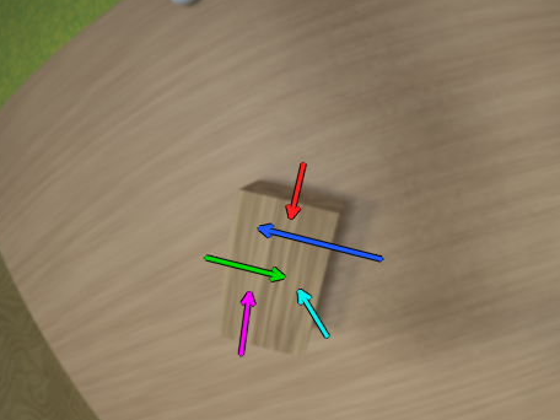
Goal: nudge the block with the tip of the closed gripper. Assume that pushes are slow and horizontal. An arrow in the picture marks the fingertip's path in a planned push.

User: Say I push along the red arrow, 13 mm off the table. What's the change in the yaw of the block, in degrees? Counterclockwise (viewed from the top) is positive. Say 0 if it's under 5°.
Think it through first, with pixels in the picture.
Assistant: The push goes from (303, 164) to (291, 216).
In the picture, it goes mostly down.
The center of mass is at (279, 267). Projected to the push's height, it's at (282, 262).
The push's line passes through the center of mass.
Pushing down, through the center of mass, slides it with almost no turn.
Answer: 0
